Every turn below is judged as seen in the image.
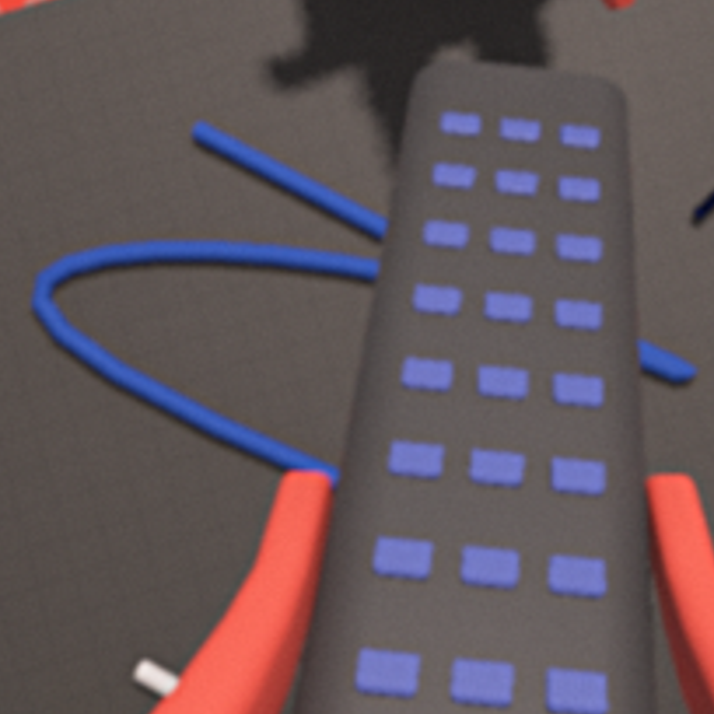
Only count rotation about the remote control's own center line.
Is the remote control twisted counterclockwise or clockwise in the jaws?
Clockwise
